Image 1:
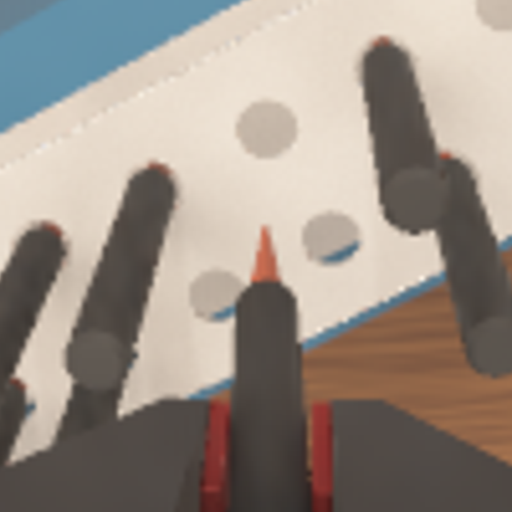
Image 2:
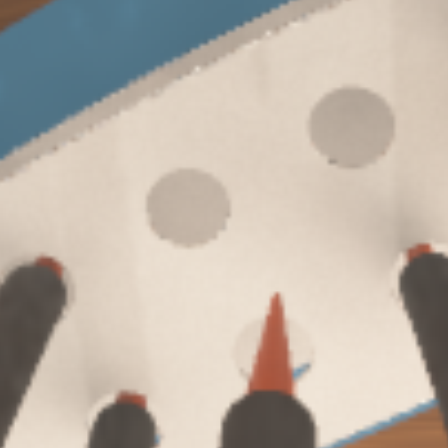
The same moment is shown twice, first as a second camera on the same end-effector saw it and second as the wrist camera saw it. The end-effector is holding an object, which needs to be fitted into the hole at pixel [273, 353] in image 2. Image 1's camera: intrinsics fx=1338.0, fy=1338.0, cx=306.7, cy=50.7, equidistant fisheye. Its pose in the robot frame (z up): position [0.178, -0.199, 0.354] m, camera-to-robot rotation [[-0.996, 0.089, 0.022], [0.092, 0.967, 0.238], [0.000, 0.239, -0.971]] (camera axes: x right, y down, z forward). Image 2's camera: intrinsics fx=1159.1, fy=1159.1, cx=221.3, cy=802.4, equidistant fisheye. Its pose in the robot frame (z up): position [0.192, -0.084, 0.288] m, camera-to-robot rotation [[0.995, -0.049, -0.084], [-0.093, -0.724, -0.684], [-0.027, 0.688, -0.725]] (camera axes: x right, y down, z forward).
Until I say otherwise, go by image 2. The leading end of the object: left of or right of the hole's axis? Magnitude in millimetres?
right, 0.6 mm
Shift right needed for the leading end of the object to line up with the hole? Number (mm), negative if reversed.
-0.6
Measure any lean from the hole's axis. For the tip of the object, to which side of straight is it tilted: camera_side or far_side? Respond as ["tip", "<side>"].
["tip", "camera_side"]
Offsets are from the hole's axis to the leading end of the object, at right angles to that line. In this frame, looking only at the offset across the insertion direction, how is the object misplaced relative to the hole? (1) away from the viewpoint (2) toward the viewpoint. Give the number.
2
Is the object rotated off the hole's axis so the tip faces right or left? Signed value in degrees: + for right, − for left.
2
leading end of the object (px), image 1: (265, 228)
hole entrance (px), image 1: (267, 130)
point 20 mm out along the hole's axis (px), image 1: (263, 170)
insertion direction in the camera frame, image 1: [0.00, -0.24, 0.97]
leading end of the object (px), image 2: (276, 297)
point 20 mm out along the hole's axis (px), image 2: (275, 418)
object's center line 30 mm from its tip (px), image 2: (269, 418)
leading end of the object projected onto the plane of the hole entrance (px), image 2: (275, 264)
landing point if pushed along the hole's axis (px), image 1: (267, 199)
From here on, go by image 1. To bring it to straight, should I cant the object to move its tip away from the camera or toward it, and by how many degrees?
Tip toward the camera, 3°
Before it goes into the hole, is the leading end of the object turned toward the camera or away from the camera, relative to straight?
away
